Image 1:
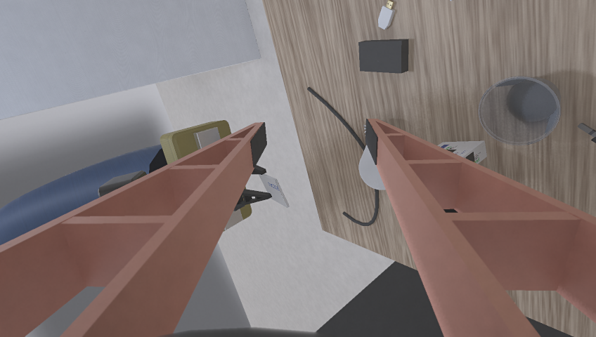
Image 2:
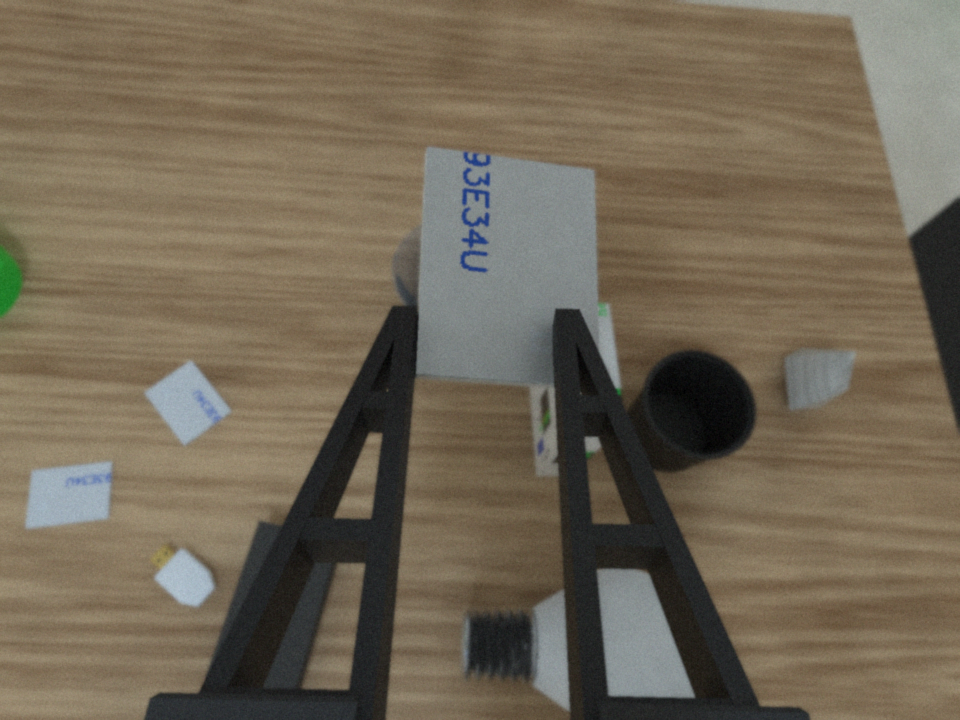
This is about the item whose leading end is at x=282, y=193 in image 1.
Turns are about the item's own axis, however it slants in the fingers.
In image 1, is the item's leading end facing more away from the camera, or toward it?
Toward
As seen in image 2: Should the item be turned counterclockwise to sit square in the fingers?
Yes
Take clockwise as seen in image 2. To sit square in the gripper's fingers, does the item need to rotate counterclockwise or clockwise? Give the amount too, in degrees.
12° counterclockwise
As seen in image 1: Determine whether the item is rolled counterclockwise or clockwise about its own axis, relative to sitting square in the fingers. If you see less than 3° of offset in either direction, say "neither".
Counterclockwise
